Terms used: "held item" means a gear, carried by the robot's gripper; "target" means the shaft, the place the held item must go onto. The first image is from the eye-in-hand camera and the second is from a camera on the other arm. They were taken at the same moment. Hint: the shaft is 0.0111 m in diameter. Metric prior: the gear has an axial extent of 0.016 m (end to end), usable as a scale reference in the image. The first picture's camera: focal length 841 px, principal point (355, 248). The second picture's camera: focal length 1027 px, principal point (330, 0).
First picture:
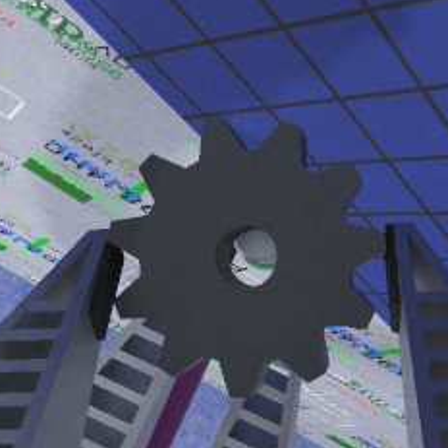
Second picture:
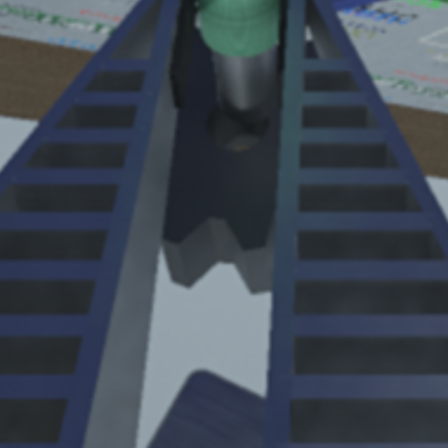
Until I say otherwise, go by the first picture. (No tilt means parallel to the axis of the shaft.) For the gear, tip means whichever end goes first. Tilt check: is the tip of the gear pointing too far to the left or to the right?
right

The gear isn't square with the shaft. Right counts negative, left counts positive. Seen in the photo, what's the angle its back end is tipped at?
2.4°

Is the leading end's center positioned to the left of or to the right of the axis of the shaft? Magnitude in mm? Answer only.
0.0 mm

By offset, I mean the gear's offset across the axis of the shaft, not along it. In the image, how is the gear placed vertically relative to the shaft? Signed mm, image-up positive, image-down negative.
-4.5 mm

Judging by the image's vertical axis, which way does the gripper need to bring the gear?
Up
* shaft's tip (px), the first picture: (258, 236)
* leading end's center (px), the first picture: (257, 257)
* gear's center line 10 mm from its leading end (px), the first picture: (250, 257)
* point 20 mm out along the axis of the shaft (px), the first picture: (247, 231)
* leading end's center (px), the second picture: (237, 123)
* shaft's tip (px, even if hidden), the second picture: (248, 102)
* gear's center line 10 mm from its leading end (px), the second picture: (242, 154)
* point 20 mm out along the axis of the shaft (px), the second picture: (253, 160)
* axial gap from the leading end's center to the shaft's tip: 1.2 mm
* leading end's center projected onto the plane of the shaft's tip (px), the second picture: (236, 119)
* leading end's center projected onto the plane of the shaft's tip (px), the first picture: (258, 258)
